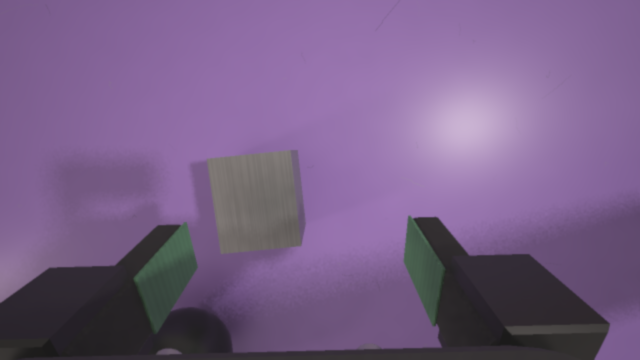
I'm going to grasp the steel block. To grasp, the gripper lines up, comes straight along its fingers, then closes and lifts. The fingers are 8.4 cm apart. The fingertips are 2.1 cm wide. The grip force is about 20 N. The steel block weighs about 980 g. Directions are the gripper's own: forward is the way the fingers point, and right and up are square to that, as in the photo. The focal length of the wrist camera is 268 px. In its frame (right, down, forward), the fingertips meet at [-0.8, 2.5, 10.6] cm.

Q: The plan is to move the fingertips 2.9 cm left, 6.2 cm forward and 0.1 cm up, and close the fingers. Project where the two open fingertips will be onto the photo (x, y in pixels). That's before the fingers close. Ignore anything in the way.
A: [190, 185] and [327, 181]

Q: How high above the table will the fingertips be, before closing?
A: 3.6 cm

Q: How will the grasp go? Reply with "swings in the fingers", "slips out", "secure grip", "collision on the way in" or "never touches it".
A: secure grip

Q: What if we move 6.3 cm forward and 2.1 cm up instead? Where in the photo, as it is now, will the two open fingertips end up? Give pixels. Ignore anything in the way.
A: [232, 151] and [376, 146]

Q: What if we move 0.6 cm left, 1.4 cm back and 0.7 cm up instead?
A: [153, 252] and [402, 245]

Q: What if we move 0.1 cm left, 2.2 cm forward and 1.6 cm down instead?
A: [216, 246] and [386, 241]

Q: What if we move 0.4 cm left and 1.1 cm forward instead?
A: [195, 230] and [389, 225]

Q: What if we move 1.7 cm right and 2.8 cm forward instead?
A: [253, 210] and [423, 204]

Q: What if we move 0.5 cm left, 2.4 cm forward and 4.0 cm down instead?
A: [219, 281] and [376, 276]

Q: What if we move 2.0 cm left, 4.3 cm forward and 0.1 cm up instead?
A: [190, 198] and [344, 193]

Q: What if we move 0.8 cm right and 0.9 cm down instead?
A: [215, 263] and [422, 257]
